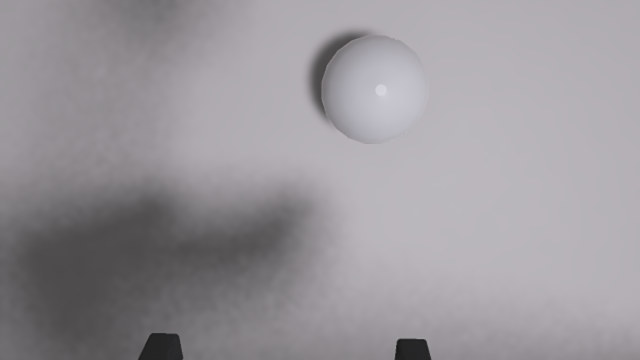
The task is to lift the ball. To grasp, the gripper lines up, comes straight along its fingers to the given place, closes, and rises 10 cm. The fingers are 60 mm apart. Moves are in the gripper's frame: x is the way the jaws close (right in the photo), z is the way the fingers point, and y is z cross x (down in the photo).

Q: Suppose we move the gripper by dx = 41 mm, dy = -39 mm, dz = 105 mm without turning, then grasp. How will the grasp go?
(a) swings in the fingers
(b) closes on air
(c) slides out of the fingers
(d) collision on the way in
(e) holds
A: c
